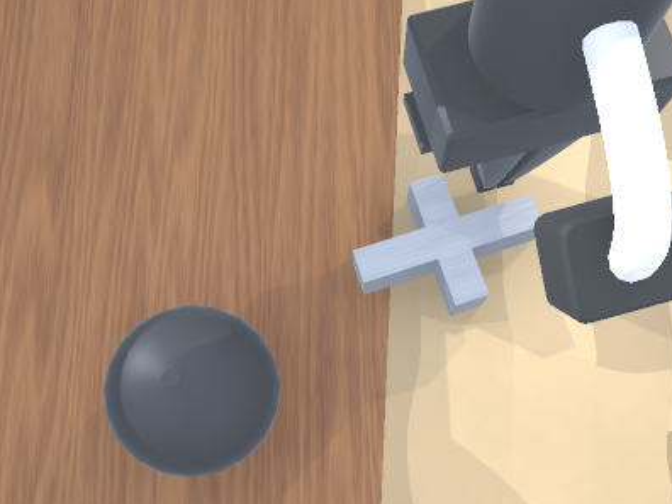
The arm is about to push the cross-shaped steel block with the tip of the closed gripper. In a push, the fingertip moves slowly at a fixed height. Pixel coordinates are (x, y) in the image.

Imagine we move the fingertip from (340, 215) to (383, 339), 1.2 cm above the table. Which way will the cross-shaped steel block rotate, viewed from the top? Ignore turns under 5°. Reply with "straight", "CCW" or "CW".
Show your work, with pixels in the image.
In the image, it goes mostly down.
The center of mass is at (445, 245).
The push's line passes left of the center of mass.
Pushing down, left of the center of mass, turns it counterclockwise.
Answer: CCW
